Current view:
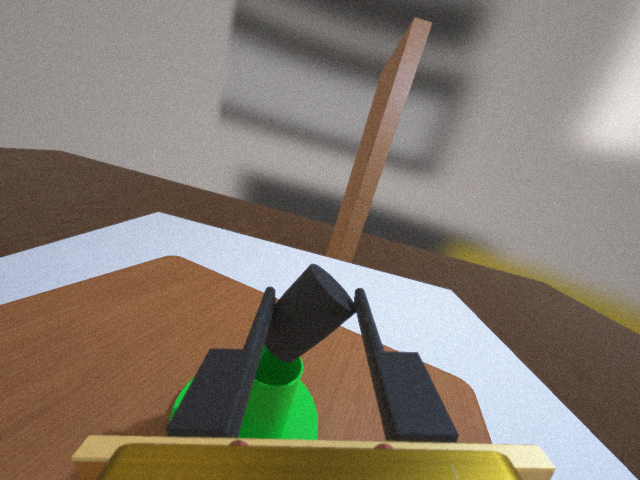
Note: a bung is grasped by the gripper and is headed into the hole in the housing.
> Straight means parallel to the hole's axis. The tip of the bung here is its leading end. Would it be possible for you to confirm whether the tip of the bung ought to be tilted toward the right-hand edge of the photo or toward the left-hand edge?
It ought to be tilted toward the right-hand edge.
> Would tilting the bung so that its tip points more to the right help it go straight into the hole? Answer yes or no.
yes
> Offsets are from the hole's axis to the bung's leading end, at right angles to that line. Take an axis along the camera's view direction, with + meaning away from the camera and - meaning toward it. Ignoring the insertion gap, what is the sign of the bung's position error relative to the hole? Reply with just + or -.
-
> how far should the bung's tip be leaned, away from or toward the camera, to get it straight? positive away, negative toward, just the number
+6°
